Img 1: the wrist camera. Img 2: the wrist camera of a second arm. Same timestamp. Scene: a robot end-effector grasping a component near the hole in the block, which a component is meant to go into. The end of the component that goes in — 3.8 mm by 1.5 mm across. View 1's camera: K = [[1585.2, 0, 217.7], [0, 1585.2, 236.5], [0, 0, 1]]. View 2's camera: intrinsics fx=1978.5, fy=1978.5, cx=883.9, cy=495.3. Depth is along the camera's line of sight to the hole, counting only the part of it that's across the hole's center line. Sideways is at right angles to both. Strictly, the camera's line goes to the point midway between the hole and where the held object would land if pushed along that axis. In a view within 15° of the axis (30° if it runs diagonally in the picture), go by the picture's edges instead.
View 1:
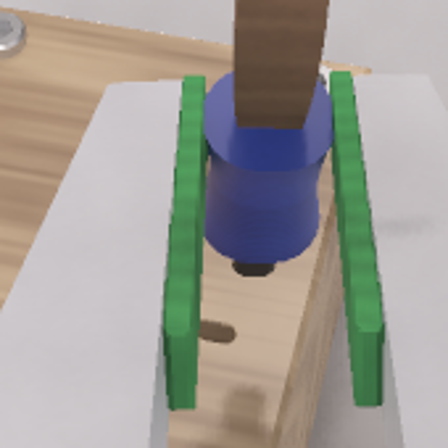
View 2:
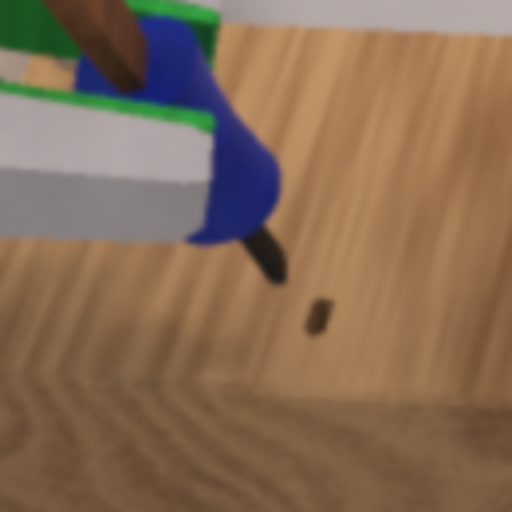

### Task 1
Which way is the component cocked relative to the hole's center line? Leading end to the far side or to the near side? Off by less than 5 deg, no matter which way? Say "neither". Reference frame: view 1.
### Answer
far side

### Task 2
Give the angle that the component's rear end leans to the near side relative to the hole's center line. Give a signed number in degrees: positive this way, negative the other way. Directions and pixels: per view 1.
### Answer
+9

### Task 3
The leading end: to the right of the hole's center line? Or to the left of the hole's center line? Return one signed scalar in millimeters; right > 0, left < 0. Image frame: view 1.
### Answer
+3.8

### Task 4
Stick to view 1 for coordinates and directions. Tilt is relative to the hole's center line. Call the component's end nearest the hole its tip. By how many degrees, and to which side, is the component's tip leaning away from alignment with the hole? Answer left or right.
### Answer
2 degrees, left

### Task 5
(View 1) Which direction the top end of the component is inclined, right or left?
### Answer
It is inclined to the right.

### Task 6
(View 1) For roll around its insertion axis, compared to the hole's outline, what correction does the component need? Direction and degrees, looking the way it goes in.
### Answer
Clockwise 13°

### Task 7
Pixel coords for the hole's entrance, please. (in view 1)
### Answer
(213, 331)

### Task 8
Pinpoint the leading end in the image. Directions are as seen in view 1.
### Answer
(253, 270)

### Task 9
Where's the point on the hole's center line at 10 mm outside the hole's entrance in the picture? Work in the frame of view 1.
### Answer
(211, 269)

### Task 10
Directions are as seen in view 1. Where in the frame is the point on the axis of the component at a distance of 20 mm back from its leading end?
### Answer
(265, 154)

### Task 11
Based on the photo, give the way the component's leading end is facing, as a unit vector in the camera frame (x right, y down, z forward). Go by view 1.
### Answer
[-0.03, 0.47, 0.88]

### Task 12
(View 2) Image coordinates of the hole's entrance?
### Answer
(318, 315)

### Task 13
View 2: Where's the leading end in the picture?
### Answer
(281, 272)

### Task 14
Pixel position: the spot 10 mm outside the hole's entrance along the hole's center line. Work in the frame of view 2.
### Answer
(287, 241)

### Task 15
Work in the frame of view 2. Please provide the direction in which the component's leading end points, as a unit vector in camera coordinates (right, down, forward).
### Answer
[0.16, 0.49, 0.85]

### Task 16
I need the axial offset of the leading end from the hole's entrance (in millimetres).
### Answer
10.4

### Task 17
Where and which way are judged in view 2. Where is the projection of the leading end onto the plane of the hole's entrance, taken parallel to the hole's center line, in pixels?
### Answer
(313, 349)

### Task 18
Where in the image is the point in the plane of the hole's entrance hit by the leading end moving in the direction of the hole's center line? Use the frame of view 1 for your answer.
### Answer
(253, 334)

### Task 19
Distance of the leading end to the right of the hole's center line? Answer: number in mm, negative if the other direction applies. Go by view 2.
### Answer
-1.5
